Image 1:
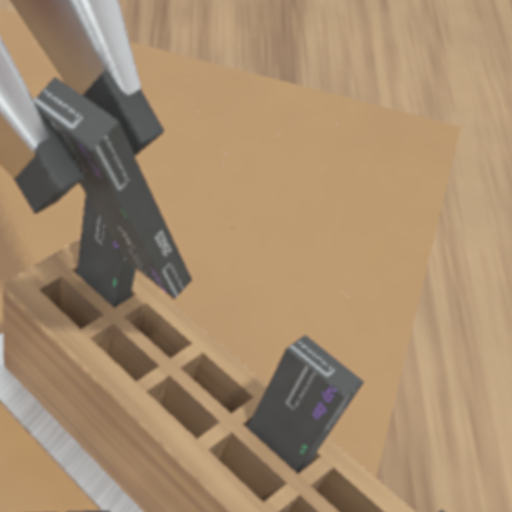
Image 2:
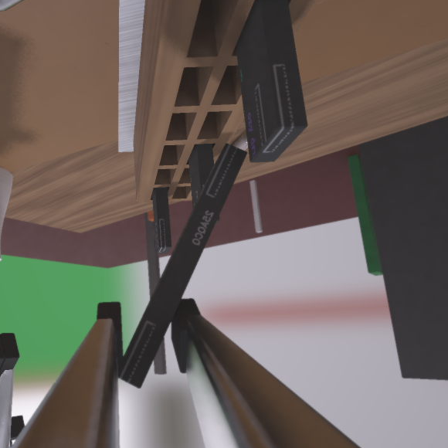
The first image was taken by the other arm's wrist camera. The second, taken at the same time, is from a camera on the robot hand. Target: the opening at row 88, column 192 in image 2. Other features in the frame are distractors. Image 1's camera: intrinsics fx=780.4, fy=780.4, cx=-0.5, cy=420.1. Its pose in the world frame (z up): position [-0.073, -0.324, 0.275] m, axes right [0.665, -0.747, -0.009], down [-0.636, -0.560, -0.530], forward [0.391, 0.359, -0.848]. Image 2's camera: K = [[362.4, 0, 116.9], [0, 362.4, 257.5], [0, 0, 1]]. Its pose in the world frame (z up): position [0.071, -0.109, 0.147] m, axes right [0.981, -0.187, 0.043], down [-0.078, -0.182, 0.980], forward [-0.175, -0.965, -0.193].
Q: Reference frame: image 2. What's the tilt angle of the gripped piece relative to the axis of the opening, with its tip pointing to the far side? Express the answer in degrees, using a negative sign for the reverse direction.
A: 10
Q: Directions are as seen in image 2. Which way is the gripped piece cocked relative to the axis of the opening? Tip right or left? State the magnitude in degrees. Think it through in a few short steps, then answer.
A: Tip at (228,161)
50 mm back along its center line: (175,275)
If it were straight, that would be at (242,290)
The difference has a component of 64.8 px left
At about 2.86 px/mm, that's 64.8 / 2.86 = 22.7 mm
Its rear end leans asin(22.7 / 50) = 27° that way, so its tip points right
=> 27 deg right
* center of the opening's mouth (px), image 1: (124,351)
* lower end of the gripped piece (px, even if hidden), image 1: (160,271)
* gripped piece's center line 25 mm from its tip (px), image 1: (141,238)
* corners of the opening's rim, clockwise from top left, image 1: (90,338), (113,323), (159,365), (136,382)
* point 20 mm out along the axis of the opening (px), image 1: (132,315)
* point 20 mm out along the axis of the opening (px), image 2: (196,133)
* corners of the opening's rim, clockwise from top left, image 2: (184,67), (214,66), (199,105), (174,106)
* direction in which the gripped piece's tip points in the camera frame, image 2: [0.44, -0.88, 0.19]
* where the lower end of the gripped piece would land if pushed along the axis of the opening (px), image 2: (220,85)
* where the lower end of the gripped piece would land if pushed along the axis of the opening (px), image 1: (144,334)
